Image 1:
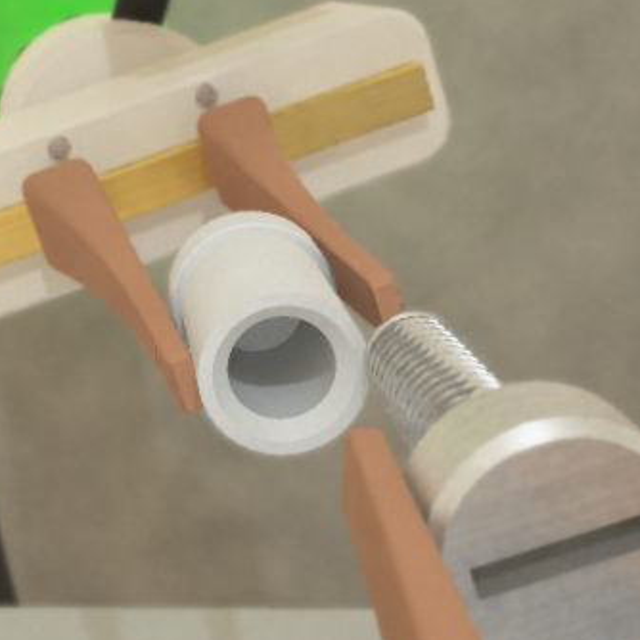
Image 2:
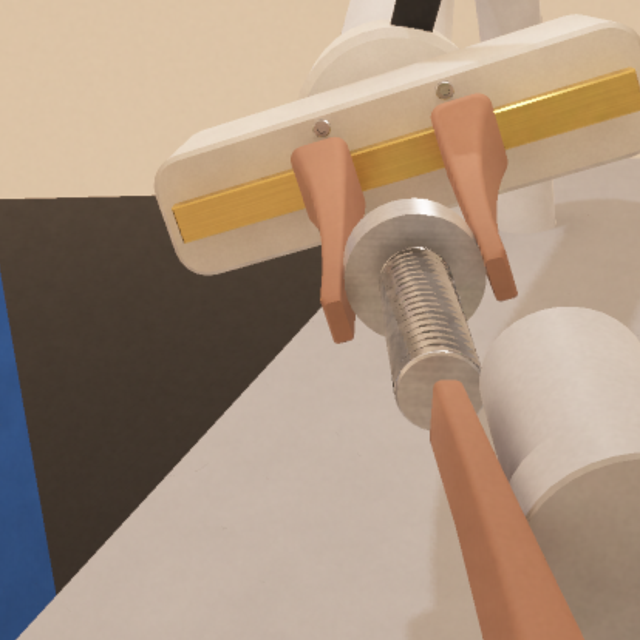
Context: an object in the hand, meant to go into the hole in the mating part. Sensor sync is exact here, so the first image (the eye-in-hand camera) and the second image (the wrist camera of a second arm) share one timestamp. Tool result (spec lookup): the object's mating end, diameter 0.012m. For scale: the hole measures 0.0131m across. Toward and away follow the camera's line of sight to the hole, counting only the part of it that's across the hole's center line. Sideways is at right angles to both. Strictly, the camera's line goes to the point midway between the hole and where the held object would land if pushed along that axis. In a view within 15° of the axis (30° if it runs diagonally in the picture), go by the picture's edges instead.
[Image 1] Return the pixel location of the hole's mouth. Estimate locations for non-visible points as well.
(284, 374)
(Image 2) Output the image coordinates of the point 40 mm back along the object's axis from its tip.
(412, 270)
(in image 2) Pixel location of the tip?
(440, 393)
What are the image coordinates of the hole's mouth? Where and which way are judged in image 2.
(563, 381)
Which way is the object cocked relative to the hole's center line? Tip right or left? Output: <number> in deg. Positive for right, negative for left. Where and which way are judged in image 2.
+1
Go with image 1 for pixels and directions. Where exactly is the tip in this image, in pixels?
(411, 357)
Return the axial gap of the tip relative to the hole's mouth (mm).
0.2 mm
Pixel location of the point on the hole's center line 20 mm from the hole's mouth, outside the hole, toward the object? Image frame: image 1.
(315, 448)
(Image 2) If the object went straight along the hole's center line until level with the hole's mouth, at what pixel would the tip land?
(441, 394)
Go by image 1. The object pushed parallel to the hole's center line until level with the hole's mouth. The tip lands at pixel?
(410, 356)
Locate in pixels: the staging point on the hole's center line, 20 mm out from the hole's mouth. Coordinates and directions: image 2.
(532, 312)
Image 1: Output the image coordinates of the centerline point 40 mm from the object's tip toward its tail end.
(542, 524)
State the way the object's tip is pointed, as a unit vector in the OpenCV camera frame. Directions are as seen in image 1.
[-0.03, -0.20, 0.98]
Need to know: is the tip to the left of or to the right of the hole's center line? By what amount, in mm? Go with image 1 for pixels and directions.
Right, 14.0 mm
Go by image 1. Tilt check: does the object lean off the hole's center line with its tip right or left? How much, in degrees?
Left, 1°
